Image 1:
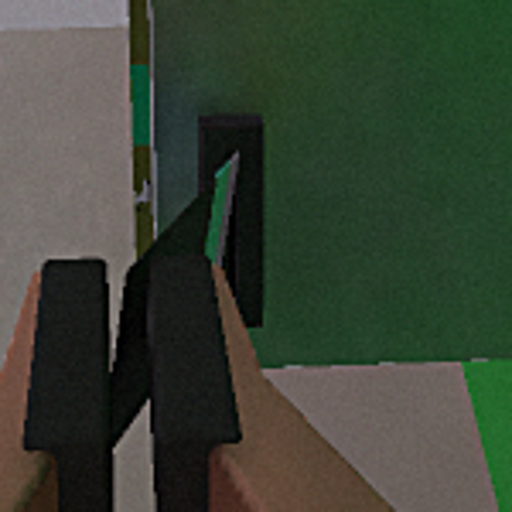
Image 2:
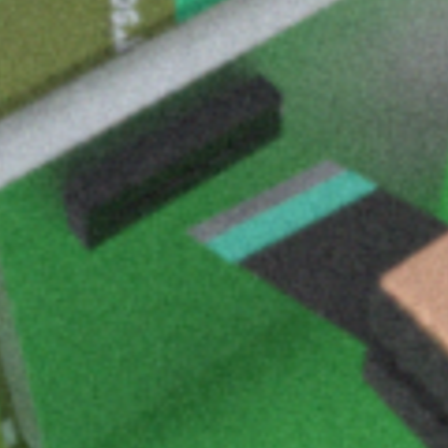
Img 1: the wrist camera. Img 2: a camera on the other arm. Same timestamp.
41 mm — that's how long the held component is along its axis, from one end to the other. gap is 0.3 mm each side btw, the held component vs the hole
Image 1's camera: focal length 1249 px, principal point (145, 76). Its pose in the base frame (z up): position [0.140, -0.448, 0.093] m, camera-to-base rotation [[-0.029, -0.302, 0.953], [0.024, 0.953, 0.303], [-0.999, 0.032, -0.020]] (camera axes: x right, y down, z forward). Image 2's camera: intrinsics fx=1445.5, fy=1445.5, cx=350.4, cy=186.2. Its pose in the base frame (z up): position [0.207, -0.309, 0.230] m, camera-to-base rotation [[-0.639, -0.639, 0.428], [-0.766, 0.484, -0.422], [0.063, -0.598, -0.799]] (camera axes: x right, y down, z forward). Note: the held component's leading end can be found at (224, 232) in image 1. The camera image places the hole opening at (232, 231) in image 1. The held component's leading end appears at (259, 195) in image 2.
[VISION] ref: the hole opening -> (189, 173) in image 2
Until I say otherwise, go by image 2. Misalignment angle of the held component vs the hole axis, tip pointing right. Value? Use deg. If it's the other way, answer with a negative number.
-12
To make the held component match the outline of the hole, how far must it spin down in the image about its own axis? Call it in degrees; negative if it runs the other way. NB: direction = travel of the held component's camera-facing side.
9
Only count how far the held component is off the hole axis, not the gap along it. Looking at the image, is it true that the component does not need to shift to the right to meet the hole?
Yes
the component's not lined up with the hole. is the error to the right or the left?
to the right
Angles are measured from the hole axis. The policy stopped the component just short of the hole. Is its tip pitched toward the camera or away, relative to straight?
Its tip is pitched away from the camera.
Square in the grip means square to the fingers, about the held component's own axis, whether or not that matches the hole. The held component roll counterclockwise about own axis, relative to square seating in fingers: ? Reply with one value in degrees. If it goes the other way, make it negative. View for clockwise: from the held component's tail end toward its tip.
-10
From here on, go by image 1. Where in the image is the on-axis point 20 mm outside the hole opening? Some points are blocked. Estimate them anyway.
(247, 296)
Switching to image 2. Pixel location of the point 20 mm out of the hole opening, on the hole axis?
(283, 275)
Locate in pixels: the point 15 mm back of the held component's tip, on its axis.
(335, 238)
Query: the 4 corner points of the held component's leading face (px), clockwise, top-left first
(189, 228), (324, 161), (324, 164), (190, 231)
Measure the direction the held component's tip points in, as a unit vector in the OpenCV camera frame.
[-0.66, -0.35, 0.67]
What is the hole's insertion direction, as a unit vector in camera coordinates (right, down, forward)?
[-0.64, -0.64, 0.43]
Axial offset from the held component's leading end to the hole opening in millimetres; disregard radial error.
9.5 mm
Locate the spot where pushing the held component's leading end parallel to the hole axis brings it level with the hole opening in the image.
(214, 148)
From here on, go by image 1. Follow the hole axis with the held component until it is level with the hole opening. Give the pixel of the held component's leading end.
(218, 204)
